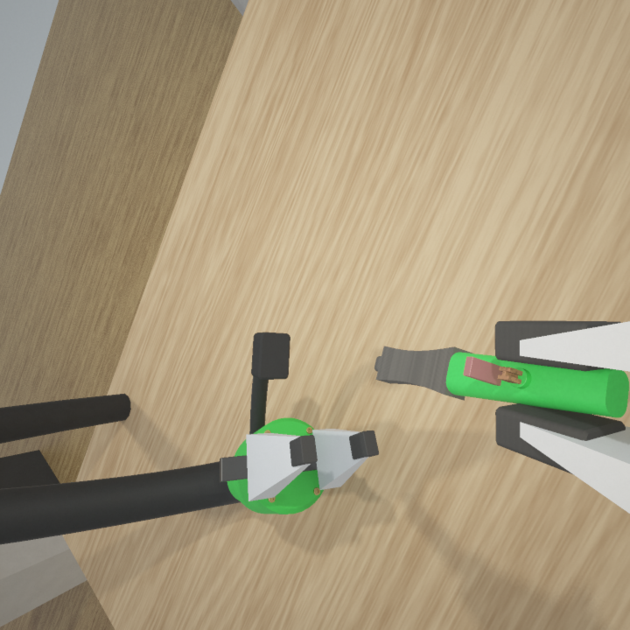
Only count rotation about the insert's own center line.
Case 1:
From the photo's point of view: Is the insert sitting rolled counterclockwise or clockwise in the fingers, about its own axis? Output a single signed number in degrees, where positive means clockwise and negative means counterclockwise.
17.9

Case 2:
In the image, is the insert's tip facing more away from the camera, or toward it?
Away

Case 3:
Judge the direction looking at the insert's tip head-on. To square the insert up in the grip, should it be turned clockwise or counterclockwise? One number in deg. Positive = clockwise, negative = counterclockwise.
17.9

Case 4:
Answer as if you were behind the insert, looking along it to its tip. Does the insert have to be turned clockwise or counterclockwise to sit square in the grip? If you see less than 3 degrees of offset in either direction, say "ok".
Counterclockwise
